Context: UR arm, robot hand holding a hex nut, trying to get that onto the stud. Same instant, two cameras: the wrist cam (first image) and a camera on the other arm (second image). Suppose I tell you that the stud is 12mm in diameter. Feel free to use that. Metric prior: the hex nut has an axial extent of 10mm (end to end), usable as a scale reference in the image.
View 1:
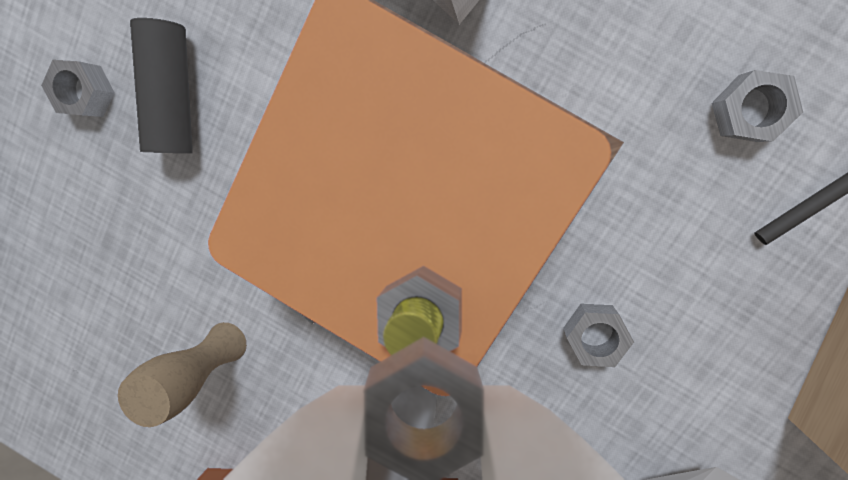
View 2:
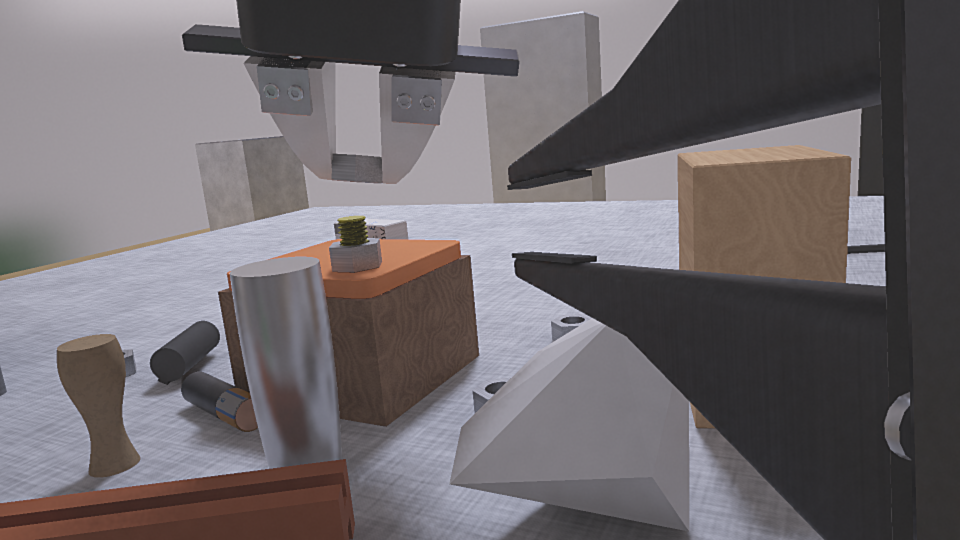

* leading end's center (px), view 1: (423, 396)
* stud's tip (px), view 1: (409, 339)
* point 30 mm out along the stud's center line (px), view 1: (372, 415)
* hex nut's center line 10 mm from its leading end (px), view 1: (423, 422)
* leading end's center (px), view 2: (358, 181)
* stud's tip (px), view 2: (351, 217)
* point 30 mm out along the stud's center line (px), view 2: (341, 142)
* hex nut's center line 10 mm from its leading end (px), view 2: (359, 156)
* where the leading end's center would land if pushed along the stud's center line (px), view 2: (363, 218)
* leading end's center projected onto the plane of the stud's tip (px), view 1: (434, 362)
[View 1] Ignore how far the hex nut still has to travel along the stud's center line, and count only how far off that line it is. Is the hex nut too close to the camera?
No.
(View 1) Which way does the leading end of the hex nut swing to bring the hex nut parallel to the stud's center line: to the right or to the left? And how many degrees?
right, 7°
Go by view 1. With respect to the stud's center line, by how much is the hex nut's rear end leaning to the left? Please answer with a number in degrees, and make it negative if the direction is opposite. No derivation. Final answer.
-7
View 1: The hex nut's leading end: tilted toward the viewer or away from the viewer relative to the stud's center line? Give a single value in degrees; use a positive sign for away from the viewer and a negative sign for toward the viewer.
8
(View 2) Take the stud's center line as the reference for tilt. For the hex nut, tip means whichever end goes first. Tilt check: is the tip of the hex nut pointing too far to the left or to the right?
left
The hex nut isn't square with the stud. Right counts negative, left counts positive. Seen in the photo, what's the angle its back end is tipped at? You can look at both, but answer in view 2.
-10°
